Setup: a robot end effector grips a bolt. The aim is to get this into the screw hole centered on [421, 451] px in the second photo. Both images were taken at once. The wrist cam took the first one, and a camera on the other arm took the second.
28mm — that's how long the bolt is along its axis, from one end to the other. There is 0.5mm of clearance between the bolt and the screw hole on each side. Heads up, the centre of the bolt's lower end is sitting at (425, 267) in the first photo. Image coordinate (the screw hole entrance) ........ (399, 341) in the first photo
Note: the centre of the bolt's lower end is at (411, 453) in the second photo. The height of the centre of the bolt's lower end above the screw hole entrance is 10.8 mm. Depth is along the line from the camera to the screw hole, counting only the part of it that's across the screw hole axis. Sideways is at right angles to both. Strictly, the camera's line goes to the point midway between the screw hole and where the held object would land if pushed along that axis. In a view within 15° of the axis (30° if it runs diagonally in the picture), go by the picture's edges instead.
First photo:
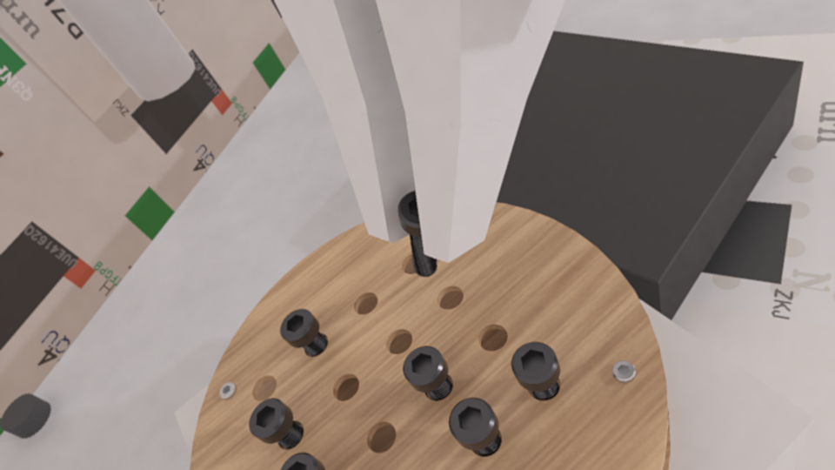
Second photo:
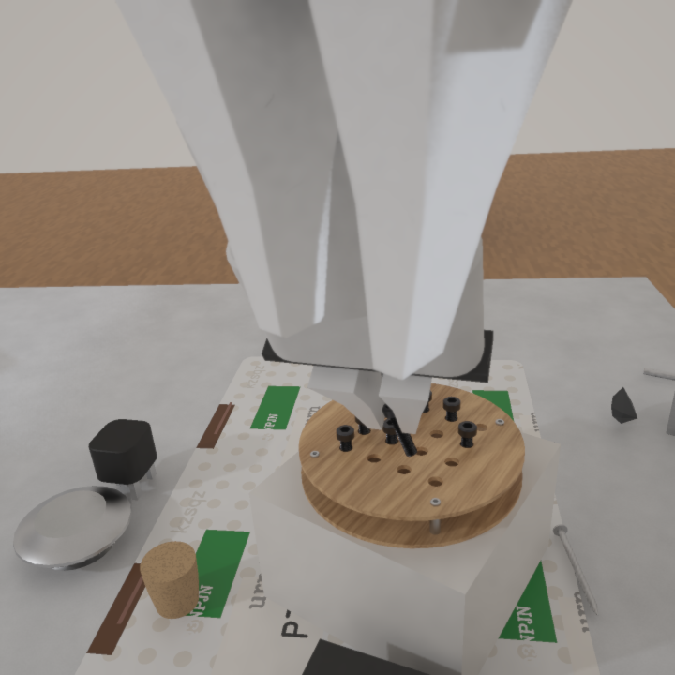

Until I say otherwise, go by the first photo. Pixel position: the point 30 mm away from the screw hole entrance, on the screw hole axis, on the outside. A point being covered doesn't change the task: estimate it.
(347, 272)
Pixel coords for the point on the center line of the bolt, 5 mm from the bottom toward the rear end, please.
(424, 257)
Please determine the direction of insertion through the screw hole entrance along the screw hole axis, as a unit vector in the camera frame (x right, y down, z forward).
[0.34, 0.62, 0.71]
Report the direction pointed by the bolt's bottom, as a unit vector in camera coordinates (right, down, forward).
[0.05, 0.49, 0.87]
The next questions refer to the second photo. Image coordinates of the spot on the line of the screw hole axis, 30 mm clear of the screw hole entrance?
(421, 400)
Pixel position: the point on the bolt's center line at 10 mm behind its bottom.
(404, 436)
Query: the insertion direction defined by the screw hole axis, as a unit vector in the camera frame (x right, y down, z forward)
[0.06, 0.89, 0.45]
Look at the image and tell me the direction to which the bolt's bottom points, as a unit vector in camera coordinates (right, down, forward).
[0.39, 0.86, 0.33]
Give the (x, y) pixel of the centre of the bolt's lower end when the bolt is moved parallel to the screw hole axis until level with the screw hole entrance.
(411, 471)
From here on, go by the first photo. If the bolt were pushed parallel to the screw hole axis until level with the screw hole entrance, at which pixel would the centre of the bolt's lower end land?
(439, 291)
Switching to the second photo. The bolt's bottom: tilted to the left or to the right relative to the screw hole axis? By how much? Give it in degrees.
20° right
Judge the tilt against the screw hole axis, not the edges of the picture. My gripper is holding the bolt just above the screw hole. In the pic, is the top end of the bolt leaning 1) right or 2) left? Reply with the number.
2
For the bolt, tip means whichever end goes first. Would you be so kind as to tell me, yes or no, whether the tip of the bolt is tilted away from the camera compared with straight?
No
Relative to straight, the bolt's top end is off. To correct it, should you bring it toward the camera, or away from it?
toward
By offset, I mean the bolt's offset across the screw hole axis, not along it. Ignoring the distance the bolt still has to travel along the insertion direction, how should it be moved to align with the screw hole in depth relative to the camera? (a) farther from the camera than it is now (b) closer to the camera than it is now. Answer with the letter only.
a
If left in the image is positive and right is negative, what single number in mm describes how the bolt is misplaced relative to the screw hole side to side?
+4 mm
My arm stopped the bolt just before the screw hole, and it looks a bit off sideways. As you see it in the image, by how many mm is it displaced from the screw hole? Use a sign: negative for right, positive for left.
+4 mm
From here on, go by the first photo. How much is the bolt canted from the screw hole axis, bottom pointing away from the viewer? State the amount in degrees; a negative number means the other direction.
18
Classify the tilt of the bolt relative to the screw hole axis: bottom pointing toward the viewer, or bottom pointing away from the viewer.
Away
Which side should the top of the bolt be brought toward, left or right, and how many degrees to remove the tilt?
Left, 9°
